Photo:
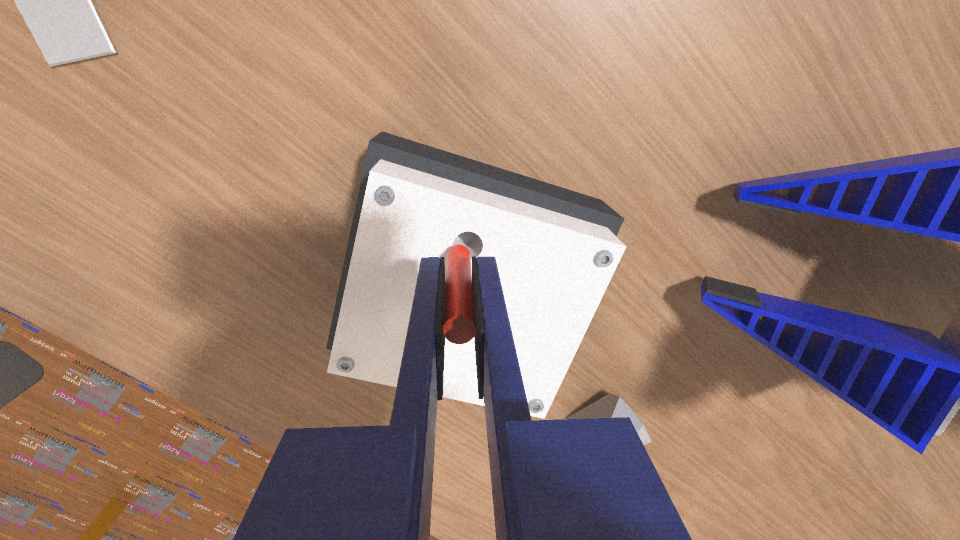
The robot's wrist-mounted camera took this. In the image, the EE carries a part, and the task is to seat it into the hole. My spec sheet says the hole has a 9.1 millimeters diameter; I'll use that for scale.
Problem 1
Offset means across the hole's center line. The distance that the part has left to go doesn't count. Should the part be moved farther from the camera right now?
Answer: No
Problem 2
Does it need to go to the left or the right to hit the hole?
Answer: right
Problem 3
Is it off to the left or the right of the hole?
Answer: left
